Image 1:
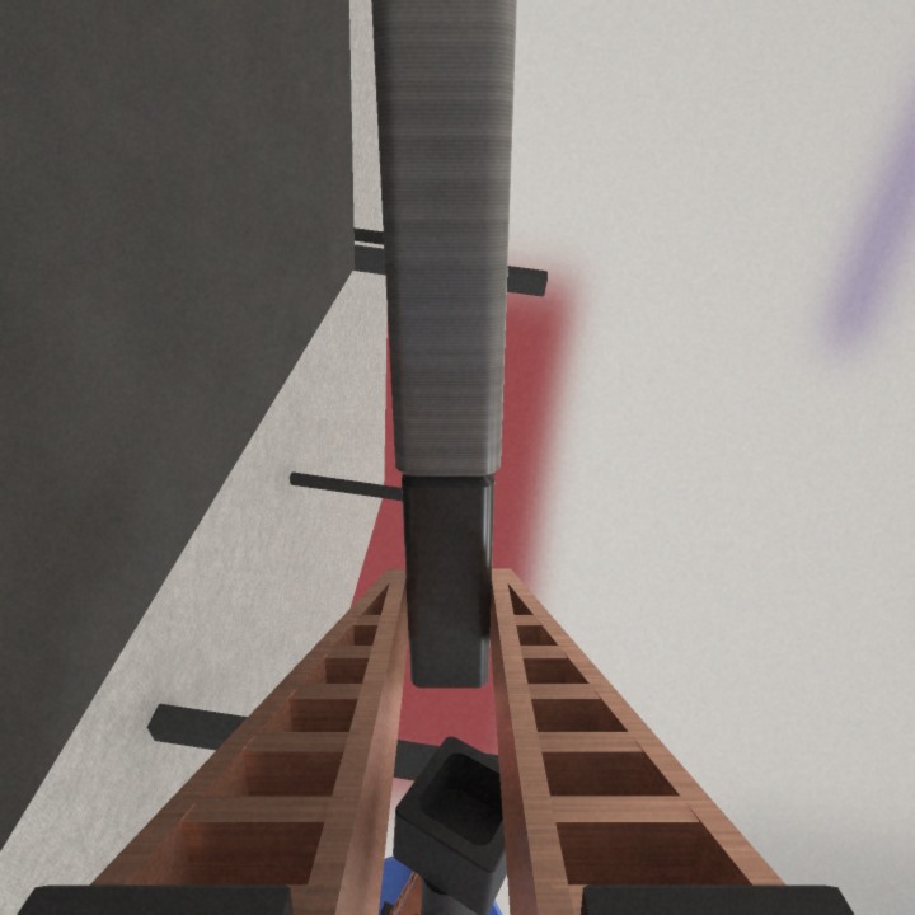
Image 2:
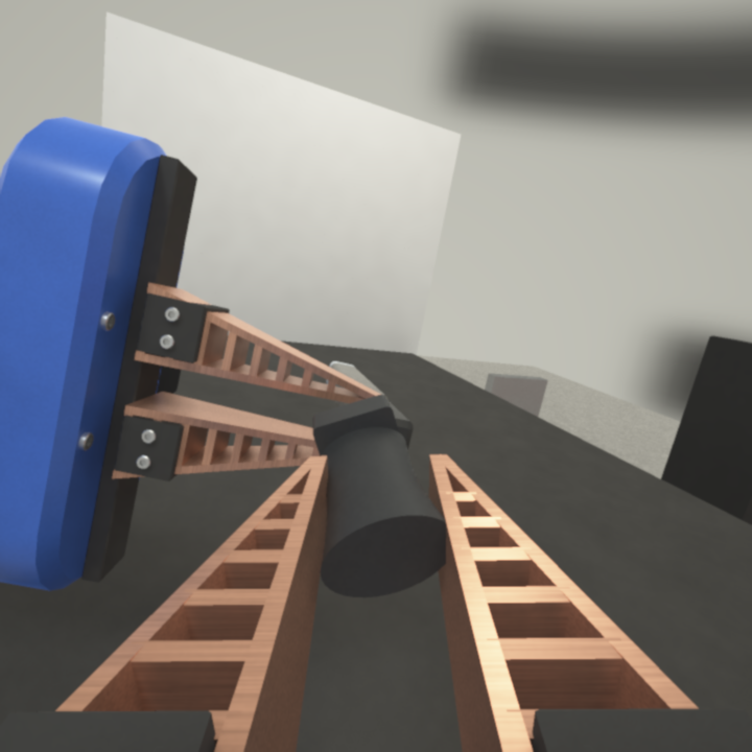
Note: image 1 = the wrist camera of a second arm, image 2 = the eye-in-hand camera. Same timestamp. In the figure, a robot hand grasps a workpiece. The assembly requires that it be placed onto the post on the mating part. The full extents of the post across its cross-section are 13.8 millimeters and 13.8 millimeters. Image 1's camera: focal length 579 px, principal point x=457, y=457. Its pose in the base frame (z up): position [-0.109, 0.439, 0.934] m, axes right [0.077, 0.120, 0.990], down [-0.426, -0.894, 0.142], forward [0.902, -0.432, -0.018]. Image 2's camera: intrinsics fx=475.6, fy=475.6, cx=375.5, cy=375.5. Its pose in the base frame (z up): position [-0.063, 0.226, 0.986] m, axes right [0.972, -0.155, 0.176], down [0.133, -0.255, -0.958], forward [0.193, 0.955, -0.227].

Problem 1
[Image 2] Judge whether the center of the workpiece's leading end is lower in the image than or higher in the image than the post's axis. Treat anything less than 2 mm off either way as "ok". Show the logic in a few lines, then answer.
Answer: Leading end at x=358, y=437, post at x=389, y=441
Gap along the axis ≈ 17.3 mm
Pushed straight on, it lands at x=350, y=422
Its miss has a component of 20.6 px up in the image
Scale that way ≈ 3.27 px/mm
Offset = 20.6 / 3.27 = 6.3 mm
=> higher
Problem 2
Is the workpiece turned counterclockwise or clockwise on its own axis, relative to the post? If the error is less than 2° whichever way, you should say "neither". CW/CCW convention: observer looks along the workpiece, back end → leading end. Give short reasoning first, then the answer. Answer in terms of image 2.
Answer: Across its leading end, its midline runs from x=322, y=448 to x=393, y=427
Matched to the post, that would run from x=321, y=430 to x=394, y=445
So it's rolled about 30° counterclockwise
=> counterclockwise
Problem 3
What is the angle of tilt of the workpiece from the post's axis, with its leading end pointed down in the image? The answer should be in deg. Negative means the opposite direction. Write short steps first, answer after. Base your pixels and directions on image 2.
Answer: Leading end at x=358, y=437
50 mm back along its center line: x=386, y=545
If it were straight, that would be at x=402, y=522
The difference has a component of 22.3 px down in the image
At about 6.0 px/mm, that's 22.3 / 6.0 = 3.7 mm
Its back end leans asin(3.7 / 50) = 4° that way, so its leading end points up in the image
=> -4
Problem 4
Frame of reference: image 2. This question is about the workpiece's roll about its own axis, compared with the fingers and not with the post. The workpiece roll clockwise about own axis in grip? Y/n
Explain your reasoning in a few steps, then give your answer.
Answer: Across its leading end, its midline runs from x=322, y=448 to x=393, y=427
Square in the fingers, that would run from x=321, y=440 to x=395, y=435
So it's rolled about 14° counterclockwise
=> no
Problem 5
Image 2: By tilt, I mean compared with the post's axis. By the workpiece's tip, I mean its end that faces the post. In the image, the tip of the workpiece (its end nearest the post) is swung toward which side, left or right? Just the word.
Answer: right
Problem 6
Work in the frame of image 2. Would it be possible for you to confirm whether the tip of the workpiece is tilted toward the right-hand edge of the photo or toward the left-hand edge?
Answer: It is tilted toward the right-hand edge.
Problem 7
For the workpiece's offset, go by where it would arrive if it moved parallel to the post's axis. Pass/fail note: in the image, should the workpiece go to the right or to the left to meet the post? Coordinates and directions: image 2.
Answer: To the right
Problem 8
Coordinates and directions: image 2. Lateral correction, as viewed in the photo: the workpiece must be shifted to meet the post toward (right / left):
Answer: Right
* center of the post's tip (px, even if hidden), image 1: x=449, y=667
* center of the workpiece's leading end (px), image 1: x=468, y=795
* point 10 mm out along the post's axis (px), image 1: x=450, y=706
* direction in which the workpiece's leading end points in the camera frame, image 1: [0.08, -0.91, -0.40]
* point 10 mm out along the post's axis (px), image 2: x=396, y=450
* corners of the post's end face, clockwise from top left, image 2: x=377, y=422, x=408, y=428, x=401, y=459, x=370, y=453
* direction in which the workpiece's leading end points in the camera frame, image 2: [-0.12, -0.21, 0.97]
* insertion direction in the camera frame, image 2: [-0.17, -0.14, 0.97]
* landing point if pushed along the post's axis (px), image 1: x=469, y=726
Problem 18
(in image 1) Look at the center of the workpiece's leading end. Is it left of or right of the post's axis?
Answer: right
